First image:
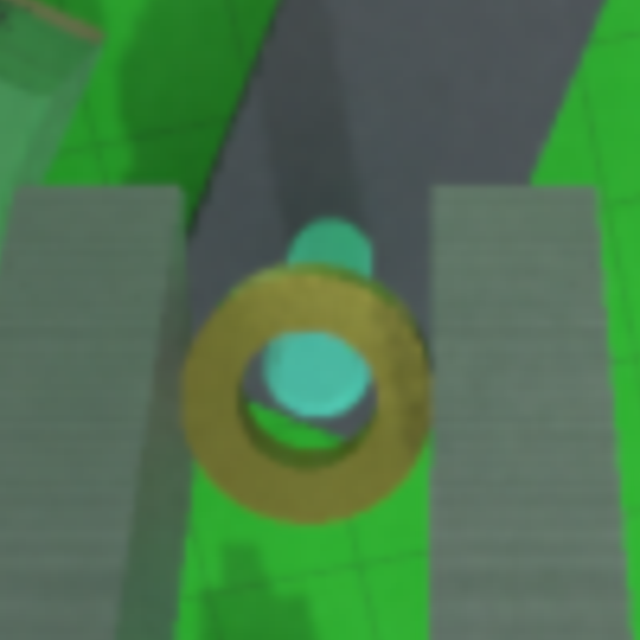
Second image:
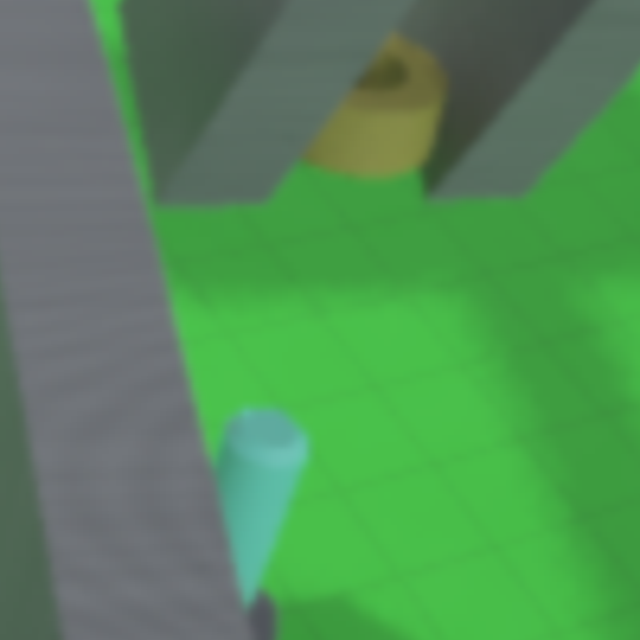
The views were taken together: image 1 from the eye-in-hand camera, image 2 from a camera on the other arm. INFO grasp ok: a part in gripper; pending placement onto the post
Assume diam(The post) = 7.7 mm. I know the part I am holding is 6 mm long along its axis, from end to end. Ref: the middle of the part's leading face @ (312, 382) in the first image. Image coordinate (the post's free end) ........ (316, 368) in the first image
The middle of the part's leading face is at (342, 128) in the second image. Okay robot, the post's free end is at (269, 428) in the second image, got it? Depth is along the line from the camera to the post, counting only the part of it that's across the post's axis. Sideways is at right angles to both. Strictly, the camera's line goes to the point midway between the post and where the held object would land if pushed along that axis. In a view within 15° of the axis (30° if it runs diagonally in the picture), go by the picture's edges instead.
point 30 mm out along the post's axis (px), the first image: (304, 459)
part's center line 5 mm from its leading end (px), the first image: (307, 397)
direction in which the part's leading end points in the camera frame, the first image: [0.00, -0.18, 0.98]
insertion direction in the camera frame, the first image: [-0.03, -0.19, 0.98]
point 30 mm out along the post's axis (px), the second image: (362, 141)
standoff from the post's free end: 28.3 mm
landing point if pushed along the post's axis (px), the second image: (258, 395)
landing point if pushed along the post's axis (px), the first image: (322, 307)
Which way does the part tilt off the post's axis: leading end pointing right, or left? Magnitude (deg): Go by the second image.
right, 2 degrees
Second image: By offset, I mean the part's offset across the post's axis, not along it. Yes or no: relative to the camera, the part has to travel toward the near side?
Yes
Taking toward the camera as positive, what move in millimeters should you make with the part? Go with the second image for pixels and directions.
4.1 mm
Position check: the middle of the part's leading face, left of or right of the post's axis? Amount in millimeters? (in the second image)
left, 1.9 mm
